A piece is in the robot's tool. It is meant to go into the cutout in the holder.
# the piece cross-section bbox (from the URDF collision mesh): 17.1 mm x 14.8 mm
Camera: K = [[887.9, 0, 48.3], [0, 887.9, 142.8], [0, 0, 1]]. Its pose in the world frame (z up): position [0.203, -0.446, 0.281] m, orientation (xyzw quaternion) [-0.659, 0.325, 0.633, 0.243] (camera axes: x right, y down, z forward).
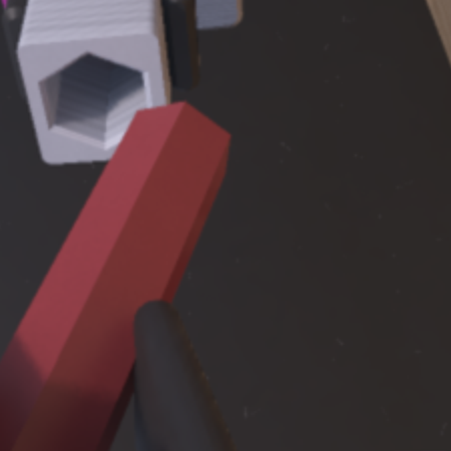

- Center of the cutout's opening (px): [96, 102]
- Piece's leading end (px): [181, 142]
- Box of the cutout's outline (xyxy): [44, 58, 148, 143]
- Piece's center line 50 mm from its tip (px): [49, 417]
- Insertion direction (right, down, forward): [0.10, -0.65, 0.76]
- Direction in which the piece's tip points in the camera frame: [0.41, -0.66, 0.63]
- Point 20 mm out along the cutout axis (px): [89, 184]
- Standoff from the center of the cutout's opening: 11.2 mm
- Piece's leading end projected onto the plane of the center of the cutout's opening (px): [180, 98]

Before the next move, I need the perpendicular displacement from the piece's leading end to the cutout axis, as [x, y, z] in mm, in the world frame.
[-1.9, 2.9, 13.4]

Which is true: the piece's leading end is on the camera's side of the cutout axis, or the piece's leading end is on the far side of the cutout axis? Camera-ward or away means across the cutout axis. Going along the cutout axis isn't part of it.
Camera's side

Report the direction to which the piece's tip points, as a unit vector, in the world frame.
[0.05, 0.85, -0.52]

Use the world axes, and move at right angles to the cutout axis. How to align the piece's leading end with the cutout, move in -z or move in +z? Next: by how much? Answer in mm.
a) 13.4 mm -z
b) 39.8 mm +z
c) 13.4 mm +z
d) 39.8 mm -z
c

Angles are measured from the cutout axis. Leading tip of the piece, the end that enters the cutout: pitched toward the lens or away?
Toward the lens

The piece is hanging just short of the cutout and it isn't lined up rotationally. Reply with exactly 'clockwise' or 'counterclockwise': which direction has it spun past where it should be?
clockwise

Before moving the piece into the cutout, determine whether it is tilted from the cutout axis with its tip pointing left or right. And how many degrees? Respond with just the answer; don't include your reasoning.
Right, 19°
